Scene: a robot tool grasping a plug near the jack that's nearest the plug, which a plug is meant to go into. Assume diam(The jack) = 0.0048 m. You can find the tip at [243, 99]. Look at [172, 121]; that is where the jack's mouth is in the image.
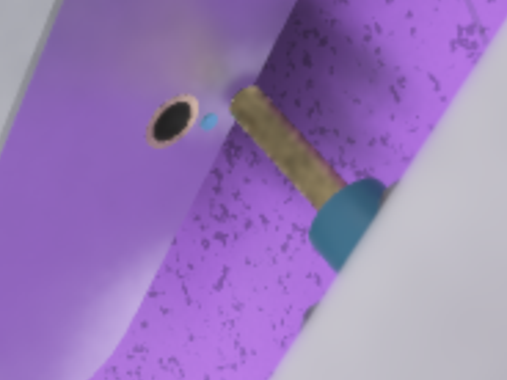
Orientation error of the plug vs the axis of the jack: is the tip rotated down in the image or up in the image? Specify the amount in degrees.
Up, 6°
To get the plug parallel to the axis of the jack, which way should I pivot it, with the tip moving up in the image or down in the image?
Down
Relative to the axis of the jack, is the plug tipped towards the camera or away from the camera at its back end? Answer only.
Towards
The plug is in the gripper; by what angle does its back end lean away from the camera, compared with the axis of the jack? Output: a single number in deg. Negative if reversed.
-7
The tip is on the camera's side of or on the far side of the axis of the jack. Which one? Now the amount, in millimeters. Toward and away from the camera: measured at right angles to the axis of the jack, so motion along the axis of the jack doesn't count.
Far side, 4 mm
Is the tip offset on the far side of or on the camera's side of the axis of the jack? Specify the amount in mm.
Far side, 4 mm
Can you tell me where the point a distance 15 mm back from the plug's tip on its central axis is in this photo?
[329, 194]
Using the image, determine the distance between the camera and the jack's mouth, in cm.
10.7 cm
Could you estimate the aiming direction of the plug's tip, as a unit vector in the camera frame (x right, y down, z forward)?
[-0.64, -0.68, 0.36]
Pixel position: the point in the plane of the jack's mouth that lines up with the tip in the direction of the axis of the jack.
[232, 89]
